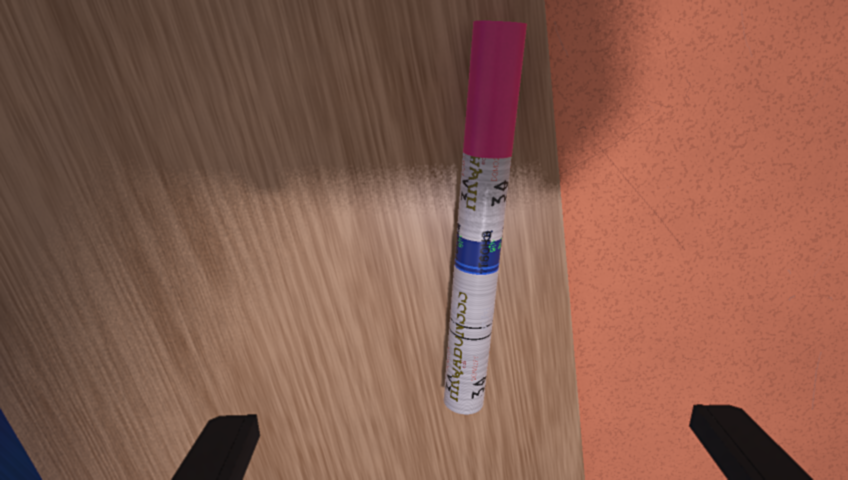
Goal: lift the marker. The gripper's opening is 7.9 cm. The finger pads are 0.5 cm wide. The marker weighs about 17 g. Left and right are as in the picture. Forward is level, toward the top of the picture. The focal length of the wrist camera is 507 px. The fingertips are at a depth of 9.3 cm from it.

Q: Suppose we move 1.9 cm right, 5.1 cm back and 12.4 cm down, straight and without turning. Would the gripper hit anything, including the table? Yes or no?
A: Yes

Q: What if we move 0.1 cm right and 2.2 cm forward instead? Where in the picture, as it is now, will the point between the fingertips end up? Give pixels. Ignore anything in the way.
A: (484, 313)

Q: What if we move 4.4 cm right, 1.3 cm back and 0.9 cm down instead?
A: (676, 438)
